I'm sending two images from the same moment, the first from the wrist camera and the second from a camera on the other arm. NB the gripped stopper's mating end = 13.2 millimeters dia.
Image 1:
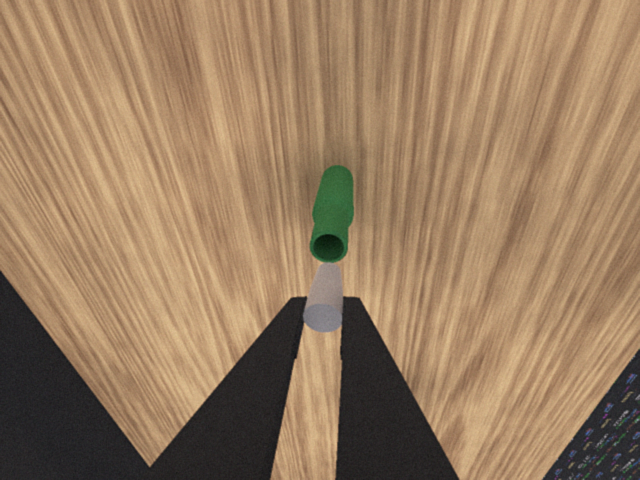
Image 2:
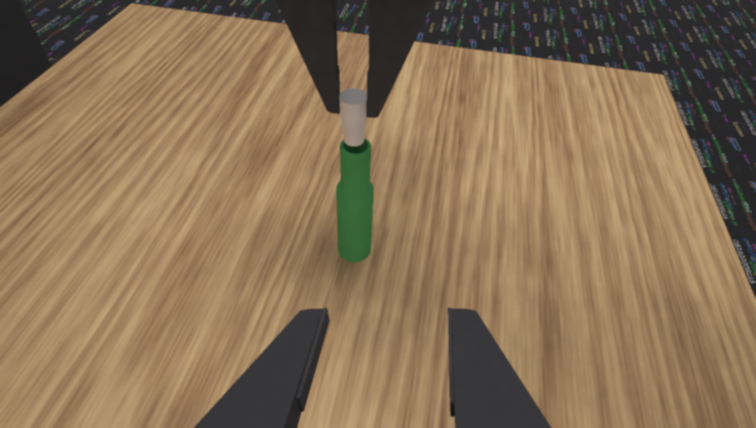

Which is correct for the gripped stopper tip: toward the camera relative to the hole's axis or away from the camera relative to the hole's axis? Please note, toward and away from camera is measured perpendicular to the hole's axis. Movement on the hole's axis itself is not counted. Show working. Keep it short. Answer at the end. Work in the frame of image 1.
Image 1: tip at (329, 272), hole at (328, 247)
Image 2: tip at (354, 140), hole at (355, 145)
Let g be the gap along the axis, d the offset away from image 1's camera, and s the offset to the right in image 1
s ≈ 1.5 mm
In image 1 it looks 10.5 mm out along the axis: 0.53 g + 0.85 d - 0.01 s = 10.5
In image 2 it looks 2.7 mm out along the axis: 0.77 g - 0.59 d - 0.22 s = 2.7
Solving: g = 9.1 mm, d = 6.7 mm
=> away
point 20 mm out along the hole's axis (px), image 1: (325, 274)
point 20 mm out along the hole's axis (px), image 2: (355, 115)
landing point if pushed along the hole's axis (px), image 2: (353, 153)
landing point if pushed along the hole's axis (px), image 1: (330, 260)
